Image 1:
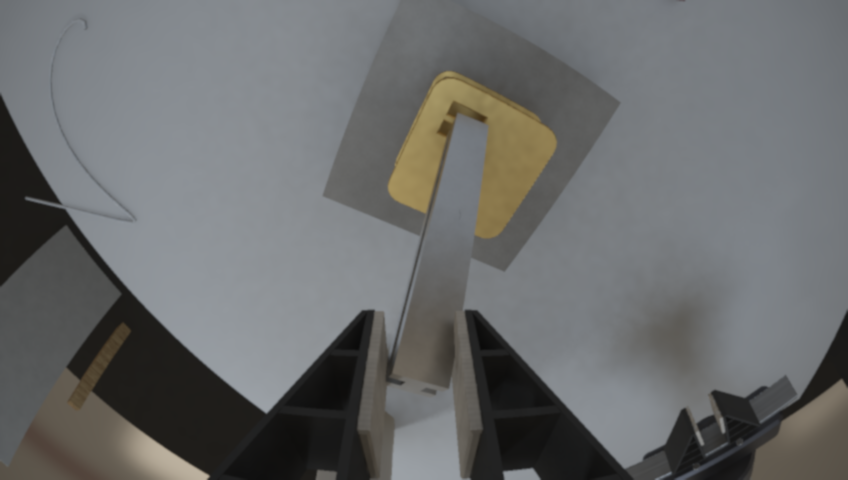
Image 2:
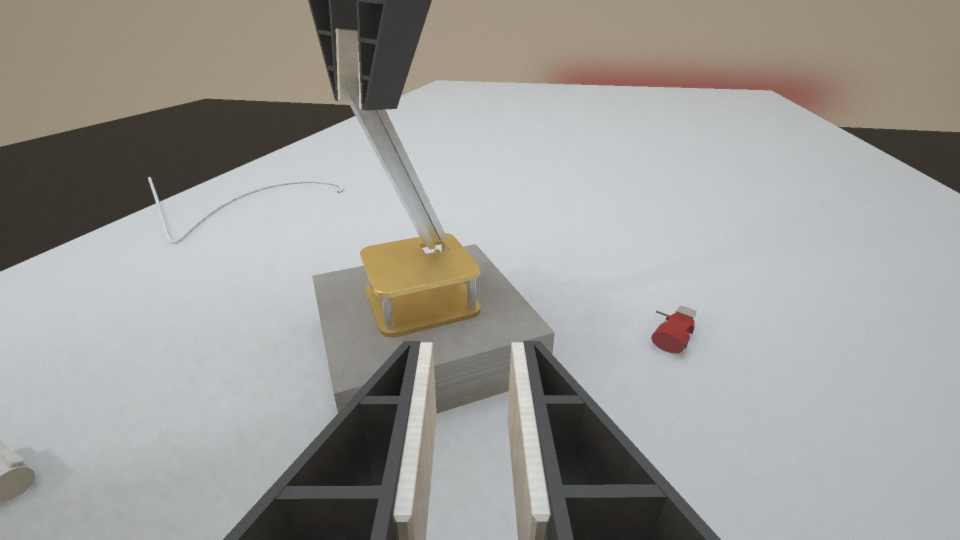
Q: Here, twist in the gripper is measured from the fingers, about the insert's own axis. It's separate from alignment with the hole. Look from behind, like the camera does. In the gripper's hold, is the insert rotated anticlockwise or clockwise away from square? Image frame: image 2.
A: It's rotated clockwise by 17 degrees.
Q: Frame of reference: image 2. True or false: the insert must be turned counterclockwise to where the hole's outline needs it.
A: False
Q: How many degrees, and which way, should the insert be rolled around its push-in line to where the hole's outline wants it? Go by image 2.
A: 5° clockwise.
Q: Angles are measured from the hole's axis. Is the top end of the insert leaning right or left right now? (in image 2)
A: Left
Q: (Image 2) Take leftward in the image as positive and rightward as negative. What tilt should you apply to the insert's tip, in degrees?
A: 20°
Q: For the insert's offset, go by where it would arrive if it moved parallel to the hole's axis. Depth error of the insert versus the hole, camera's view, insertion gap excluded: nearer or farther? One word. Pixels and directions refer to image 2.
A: nearer
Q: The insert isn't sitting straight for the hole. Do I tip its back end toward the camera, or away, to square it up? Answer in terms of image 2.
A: Away
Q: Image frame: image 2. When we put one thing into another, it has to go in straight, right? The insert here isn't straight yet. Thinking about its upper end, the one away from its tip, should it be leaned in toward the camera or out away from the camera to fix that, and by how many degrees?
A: Out away from the camera, 6 degrees.
